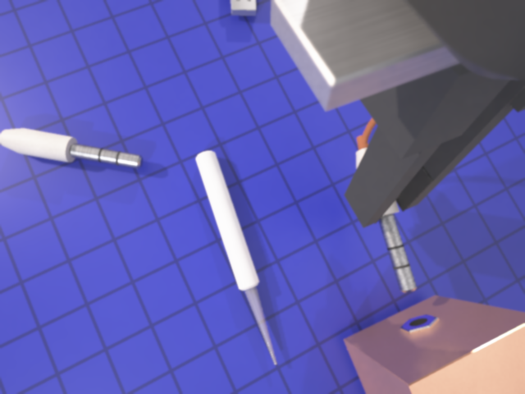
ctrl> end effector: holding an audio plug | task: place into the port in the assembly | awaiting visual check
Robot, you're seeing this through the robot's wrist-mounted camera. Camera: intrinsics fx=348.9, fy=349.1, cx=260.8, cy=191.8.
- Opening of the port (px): [418, 322]
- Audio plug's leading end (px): [409, 290]
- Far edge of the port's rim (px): [417, 319]
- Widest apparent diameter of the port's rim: 19 px
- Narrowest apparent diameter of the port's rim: 7 px
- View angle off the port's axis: 71°
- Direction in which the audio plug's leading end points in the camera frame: [0.24, 0.95, -0.18]
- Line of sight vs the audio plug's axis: 80°
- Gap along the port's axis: 12 mm
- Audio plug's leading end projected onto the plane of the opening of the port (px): [422, 320]
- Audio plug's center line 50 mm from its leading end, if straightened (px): [355, 171]
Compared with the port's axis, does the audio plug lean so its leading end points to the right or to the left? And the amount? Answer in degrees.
Left, 7°
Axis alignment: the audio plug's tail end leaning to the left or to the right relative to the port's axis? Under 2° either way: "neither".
Right
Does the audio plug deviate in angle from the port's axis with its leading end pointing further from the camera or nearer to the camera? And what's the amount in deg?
Nearer, 5°
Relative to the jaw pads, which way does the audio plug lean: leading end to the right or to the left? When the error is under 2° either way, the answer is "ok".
Left
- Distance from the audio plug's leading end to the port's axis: 2 mm
